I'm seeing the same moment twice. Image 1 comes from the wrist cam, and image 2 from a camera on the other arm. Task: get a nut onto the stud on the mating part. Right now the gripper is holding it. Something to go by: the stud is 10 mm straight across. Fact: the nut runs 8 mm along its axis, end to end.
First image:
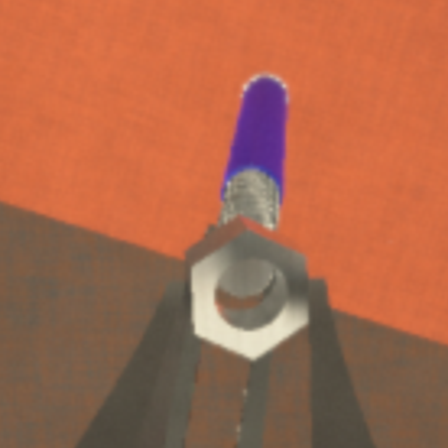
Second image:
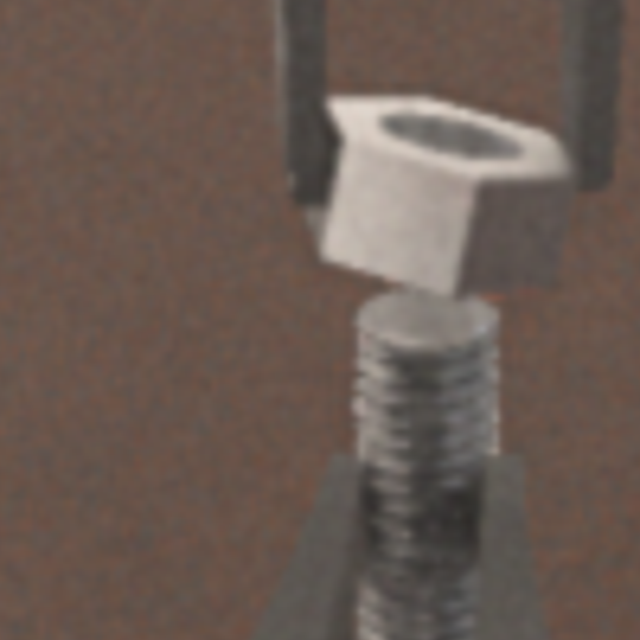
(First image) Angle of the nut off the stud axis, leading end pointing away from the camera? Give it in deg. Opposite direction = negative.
4
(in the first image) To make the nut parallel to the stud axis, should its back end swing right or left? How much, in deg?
left, 12°
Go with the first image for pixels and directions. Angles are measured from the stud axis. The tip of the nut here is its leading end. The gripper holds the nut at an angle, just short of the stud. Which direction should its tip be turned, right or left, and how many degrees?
Right, 12 degrees
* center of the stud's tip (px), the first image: [242, 266]
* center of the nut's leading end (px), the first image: [240, 276]
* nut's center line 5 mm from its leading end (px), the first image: [246, 286]
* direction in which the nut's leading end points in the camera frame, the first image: [-0.19, -0.13, 0.97]
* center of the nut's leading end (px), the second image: [426, 254]
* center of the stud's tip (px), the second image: [426, 313]
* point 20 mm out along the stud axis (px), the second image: [425, 33]
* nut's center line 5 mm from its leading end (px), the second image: [441, 185]
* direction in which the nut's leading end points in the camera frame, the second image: [-0.20, 0.96, 0.19]
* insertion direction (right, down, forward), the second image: [0.00, 0.97, 0.26]
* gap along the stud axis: 4 mm
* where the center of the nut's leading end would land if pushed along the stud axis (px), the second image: [426, 313]
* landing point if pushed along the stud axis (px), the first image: [242, 266]
